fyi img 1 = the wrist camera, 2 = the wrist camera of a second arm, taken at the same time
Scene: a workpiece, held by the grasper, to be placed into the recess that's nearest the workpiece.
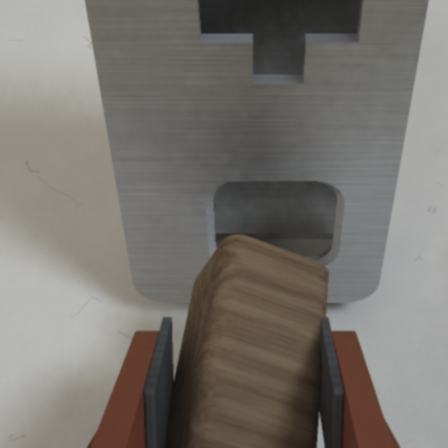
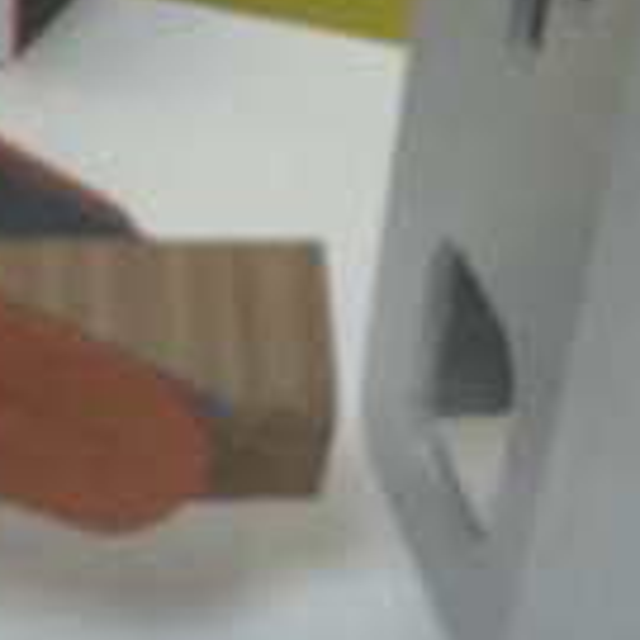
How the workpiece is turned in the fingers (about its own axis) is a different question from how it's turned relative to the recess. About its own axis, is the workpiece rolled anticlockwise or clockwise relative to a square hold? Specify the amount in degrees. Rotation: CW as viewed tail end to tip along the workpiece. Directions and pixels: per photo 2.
24° clockwise

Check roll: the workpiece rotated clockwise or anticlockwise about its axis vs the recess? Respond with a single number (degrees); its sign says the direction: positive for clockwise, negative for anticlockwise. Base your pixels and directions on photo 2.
+24

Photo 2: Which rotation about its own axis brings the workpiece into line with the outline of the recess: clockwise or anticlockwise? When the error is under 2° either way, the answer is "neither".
anticlockwise

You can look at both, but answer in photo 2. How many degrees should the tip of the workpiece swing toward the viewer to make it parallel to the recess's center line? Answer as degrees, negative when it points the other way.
-7

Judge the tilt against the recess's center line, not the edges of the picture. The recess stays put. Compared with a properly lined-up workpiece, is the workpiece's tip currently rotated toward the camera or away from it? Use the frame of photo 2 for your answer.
The tip is rotated 7° toward the camera.

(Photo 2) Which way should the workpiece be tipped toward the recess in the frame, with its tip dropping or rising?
rising

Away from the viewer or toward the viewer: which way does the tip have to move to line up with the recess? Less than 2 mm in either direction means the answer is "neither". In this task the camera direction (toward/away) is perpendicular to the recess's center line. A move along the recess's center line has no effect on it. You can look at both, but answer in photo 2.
neither
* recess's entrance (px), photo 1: [274, 227]
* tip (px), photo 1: [260, 278]
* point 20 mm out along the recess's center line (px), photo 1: [276, 321]
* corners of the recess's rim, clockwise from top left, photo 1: [211, 185], [339, 185], [331, 265], [216, 265]
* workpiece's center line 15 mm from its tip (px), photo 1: [249, 357]
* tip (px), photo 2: [320, 371]
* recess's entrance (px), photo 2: [458, 395]
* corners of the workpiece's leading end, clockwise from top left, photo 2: [323, 224], [342, 408], [316, 513], [300, 339]
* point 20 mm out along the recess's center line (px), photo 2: [240, 407]
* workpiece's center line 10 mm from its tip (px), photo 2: [207, 372]
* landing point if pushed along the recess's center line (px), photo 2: [452, 365]
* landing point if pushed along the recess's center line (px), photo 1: [259, 222]
